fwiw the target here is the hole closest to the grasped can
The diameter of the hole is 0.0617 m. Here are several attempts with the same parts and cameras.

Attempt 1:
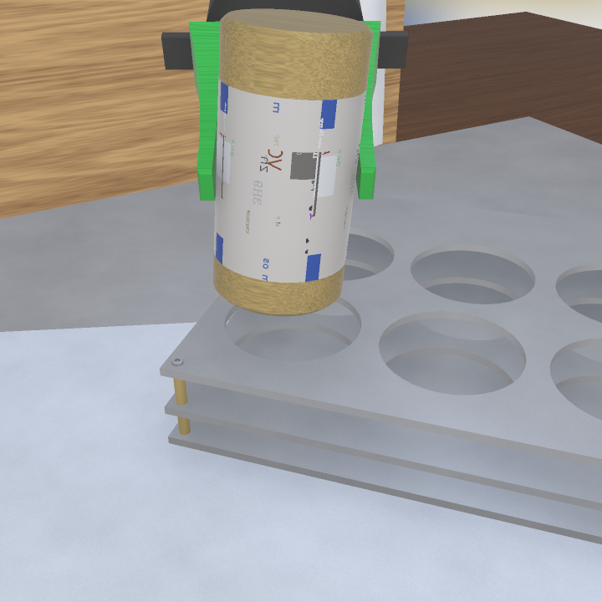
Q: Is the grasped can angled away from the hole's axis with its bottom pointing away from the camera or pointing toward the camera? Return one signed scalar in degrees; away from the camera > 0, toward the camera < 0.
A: -2.6

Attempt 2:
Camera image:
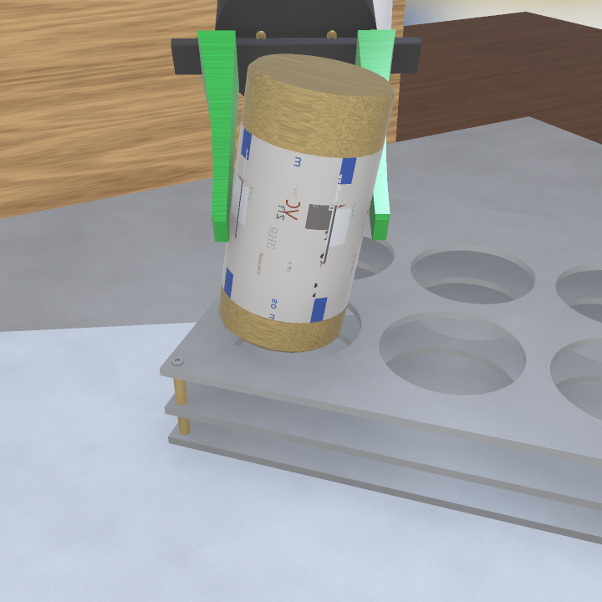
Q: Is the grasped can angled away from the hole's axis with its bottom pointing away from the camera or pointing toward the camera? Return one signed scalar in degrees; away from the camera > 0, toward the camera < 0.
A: 0.1
